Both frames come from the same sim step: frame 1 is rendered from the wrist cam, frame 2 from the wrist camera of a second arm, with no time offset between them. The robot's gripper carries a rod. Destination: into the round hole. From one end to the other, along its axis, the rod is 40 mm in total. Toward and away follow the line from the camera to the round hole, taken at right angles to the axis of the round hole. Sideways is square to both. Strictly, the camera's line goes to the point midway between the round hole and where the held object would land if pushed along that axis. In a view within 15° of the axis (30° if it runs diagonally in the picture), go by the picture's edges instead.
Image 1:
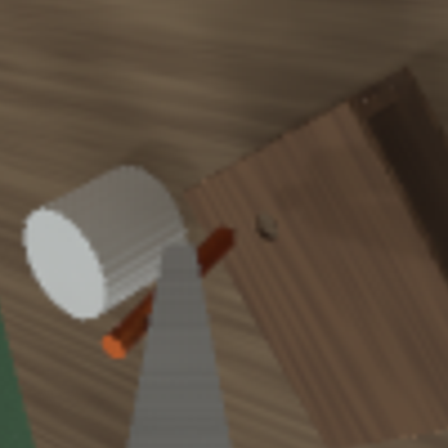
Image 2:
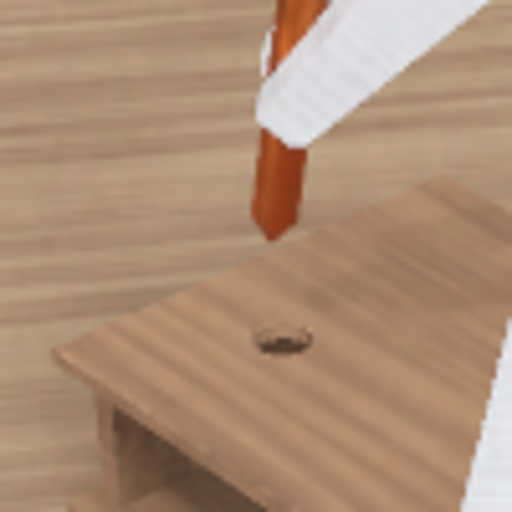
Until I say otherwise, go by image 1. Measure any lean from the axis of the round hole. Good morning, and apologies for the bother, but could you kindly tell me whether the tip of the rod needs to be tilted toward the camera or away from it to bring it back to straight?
Toward

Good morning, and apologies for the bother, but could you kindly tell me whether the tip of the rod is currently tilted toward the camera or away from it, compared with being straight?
Away

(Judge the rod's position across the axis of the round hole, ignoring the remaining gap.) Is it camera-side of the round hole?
Yes.

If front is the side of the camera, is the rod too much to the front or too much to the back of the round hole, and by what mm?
Too much to the front, 2.1 mm.

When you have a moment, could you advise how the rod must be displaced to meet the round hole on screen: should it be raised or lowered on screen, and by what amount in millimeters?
Lowered, 3.2 mm
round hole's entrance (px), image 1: x=265, y=226
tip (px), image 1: x=232, y=229
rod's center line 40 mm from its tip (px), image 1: x=114, y=346
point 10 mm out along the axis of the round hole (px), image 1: x=235, y=246
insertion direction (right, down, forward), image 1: [0.68, -0.38, 0.63]
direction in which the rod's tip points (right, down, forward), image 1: [0.56, -0.49, 0.67]
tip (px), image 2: x=271, y=239
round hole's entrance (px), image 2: x=282, y=338
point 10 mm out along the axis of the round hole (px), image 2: x=279, y=256
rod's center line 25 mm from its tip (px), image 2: x=297, y=35
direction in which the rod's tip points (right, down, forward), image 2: [-0.17, 0.74, 0.66]
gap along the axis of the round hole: 9.9 mm
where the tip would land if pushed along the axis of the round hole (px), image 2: x=275, y=319
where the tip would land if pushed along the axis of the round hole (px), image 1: x=263, y=210

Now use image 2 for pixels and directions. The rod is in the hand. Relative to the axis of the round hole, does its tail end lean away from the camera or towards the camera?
towards

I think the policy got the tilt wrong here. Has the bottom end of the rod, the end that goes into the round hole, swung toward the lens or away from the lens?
away
